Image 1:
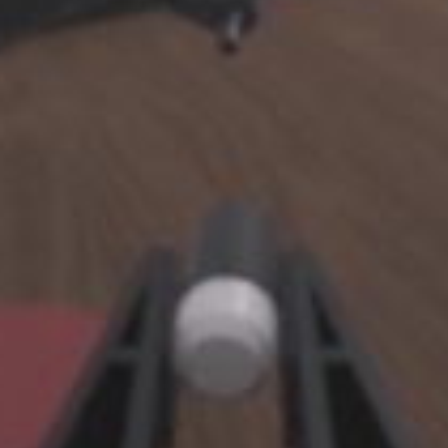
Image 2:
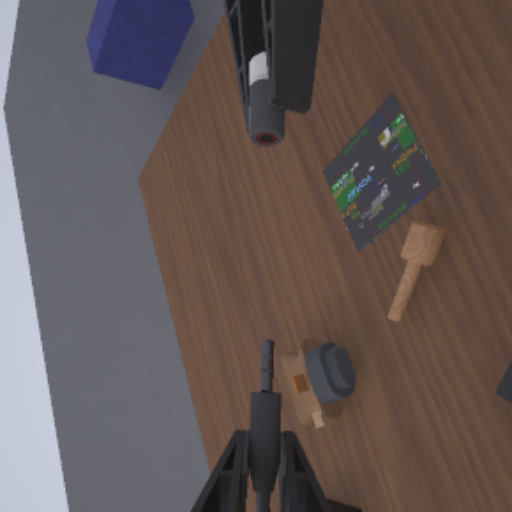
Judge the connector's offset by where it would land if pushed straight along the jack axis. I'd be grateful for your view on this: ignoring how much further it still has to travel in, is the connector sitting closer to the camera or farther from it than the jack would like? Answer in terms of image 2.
closer

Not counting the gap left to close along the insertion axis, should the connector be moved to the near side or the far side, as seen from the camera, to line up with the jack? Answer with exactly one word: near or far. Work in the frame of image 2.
far

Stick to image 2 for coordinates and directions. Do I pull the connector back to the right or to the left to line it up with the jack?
left

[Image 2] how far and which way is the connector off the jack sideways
1 mm right
